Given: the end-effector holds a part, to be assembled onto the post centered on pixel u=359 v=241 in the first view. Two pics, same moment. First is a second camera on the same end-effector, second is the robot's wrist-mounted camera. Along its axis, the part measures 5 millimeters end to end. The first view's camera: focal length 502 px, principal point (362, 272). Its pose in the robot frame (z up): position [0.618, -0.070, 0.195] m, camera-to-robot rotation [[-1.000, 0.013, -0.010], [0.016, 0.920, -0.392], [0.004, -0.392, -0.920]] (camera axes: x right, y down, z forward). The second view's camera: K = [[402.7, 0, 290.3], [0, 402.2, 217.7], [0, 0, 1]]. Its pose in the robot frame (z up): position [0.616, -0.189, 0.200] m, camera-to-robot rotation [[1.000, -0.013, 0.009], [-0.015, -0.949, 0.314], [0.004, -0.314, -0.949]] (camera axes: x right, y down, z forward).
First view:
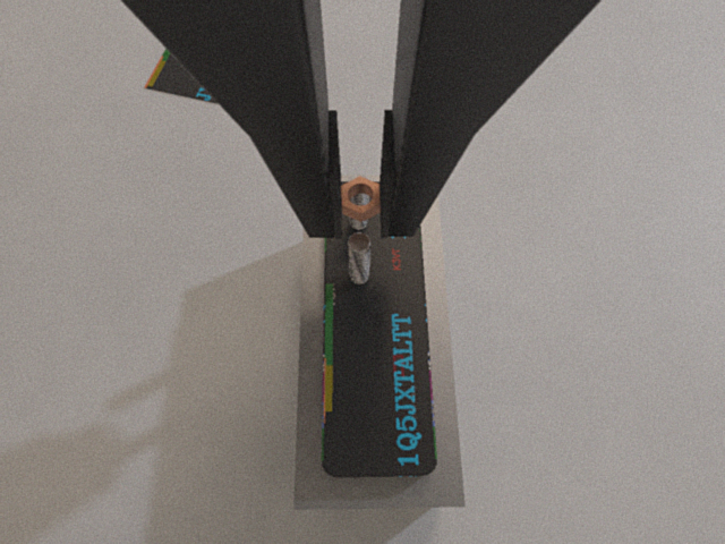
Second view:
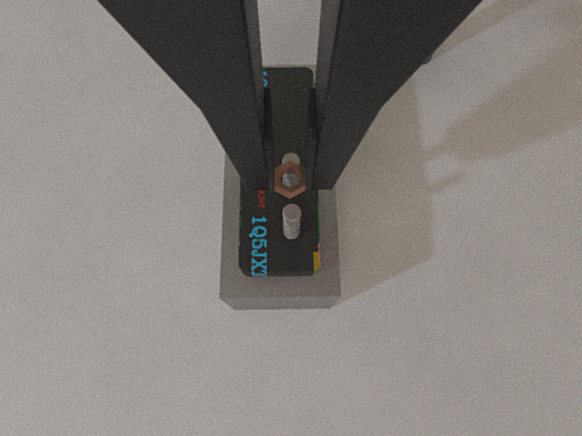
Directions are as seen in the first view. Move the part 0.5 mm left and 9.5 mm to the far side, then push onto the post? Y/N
No. That move goes the wrong way. Tilt the part's tail end 2° right, pivoting on its bottom. Move the part 0.5 mm left and 9.5 mm to the near side. Then guide it straight on.
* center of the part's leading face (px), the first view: (361, 204)
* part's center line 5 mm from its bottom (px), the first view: (360, 194)
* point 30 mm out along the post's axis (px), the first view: (359, 176)
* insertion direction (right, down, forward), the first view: [0.00, 0.39, 0.92]
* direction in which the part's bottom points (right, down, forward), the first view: [0.04, 0.39, 0.92]
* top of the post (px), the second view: (291, 160)
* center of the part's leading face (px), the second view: (289, 183)
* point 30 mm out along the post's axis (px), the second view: (291, 109)
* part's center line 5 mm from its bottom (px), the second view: (290, 176)
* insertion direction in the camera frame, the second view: [0.00, 0.31, 0.95]
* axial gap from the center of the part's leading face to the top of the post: 2.9 mm
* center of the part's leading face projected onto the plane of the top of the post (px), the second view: (289, 186)
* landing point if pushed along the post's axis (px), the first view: (361, 210)
